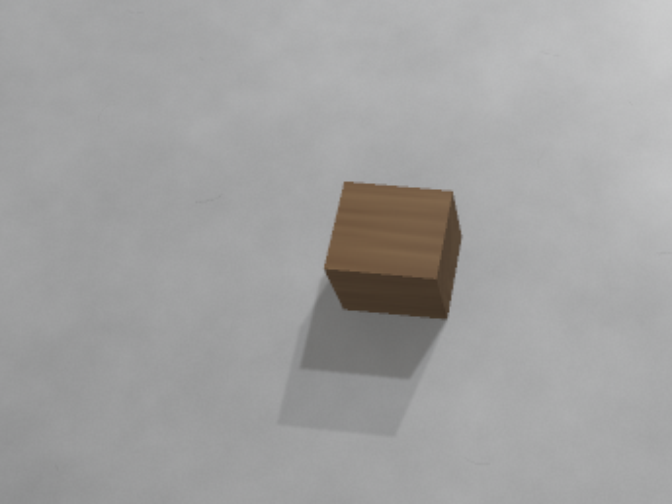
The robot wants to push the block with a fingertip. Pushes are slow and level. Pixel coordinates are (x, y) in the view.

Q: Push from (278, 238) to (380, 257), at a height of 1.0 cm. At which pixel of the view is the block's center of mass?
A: (396, 251)

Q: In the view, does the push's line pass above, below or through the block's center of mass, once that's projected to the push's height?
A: Through it

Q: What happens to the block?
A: It slides along with almost no turn.
